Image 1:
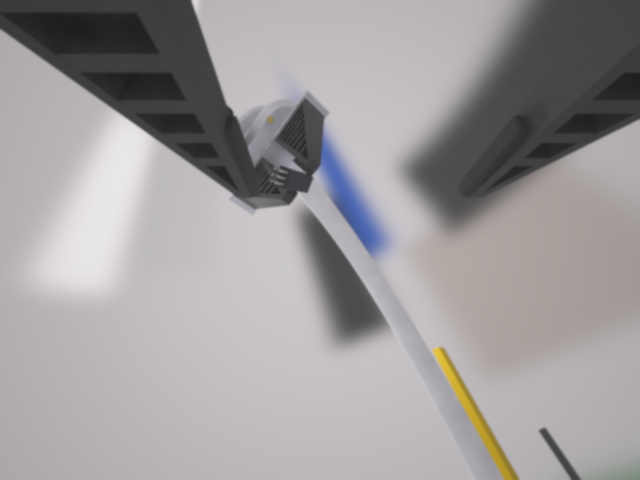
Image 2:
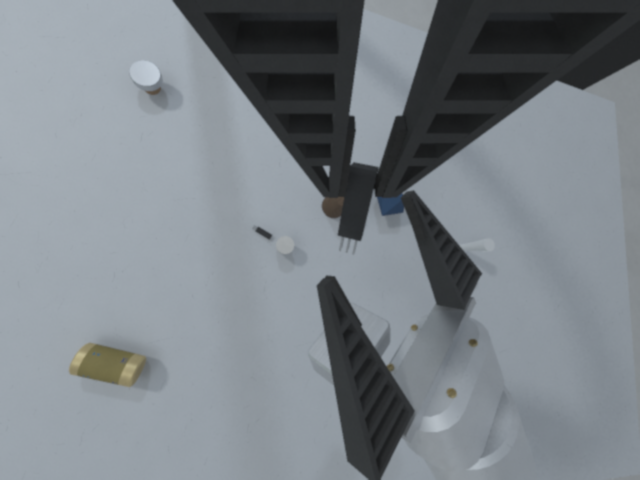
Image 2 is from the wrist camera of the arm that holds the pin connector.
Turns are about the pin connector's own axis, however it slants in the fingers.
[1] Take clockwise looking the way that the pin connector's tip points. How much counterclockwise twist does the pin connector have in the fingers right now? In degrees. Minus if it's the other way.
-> -16
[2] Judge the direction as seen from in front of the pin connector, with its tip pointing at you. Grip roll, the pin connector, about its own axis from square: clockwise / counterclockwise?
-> Counterclockwise
